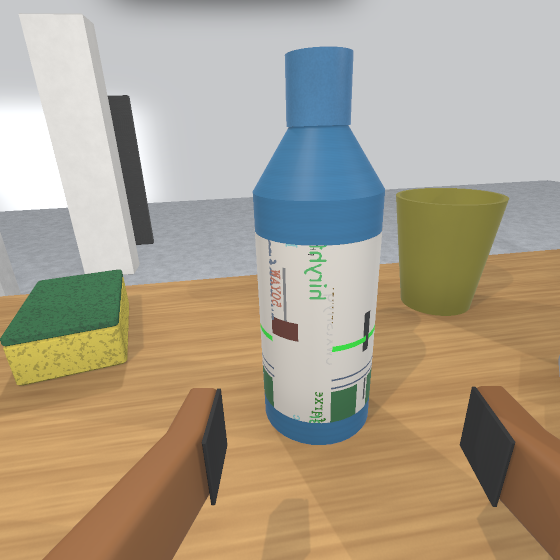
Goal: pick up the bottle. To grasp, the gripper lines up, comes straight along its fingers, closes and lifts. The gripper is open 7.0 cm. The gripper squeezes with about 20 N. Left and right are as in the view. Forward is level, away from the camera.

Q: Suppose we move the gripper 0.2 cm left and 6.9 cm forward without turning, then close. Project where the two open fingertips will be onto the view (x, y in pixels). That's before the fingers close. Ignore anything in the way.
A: (241, 310) and (390, 308)

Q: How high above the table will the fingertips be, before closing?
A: 7.5 cm

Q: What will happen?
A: It slips out as the fingers close.

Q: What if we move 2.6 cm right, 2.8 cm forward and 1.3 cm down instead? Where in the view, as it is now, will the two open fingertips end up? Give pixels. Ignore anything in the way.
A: (304, 389) and (492, 388)

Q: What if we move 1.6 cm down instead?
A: (229, 457) and (456, 458)

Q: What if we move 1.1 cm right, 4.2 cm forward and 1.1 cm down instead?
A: (268, 363) and (440, 362)

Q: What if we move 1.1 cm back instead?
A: (218, 448) and (485, 448)

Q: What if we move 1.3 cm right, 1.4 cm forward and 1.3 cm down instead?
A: (271, 417) and (478, 416)

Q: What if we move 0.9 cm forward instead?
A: (228, 396) and (450, 394)

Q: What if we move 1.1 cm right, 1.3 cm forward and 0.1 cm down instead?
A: (262, 389) and (478, 387)

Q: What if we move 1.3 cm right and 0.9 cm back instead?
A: (268, 440) and (530, 440)
